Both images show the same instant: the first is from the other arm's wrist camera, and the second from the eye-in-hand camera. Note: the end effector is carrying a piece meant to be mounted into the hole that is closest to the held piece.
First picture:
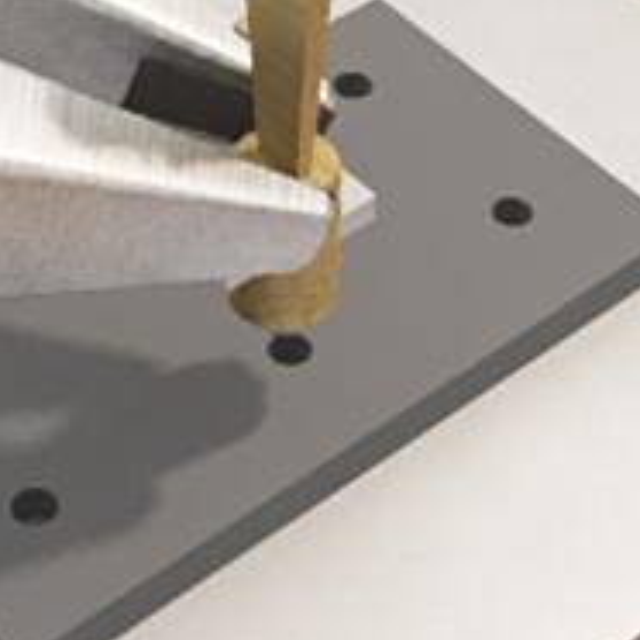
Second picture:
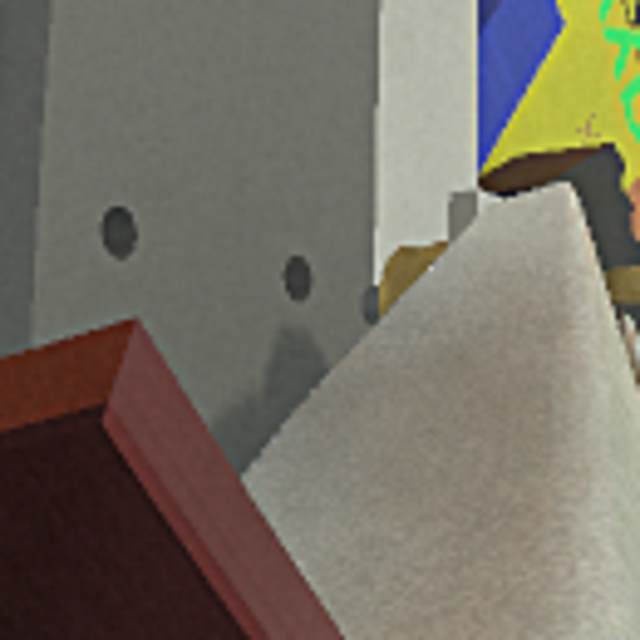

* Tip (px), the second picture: [373, 306]
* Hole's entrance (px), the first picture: [289, 349]
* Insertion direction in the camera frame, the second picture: [-0.91, 0.10, 0.41]
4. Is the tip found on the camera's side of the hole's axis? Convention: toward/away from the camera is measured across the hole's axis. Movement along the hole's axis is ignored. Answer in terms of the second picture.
No
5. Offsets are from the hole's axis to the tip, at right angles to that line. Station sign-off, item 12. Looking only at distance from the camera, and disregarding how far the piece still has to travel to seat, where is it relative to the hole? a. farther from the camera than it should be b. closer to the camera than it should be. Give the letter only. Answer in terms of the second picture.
a
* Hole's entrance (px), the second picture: [298, 278]
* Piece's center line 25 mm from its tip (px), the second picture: [588, 289]
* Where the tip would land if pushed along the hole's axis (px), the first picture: [279, 373]
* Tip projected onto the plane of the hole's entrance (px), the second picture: [308, 312]
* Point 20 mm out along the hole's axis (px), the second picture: [463, 262]
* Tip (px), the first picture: [282, 322]
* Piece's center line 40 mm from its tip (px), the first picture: [285, 28]
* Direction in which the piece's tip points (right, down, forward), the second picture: [-0.89, 0.09, 0.45]
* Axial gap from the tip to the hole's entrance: 8.2 mm
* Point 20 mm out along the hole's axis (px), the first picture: [298, 218]
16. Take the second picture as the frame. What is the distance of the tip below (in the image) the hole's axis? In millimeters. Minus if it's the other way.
3.5
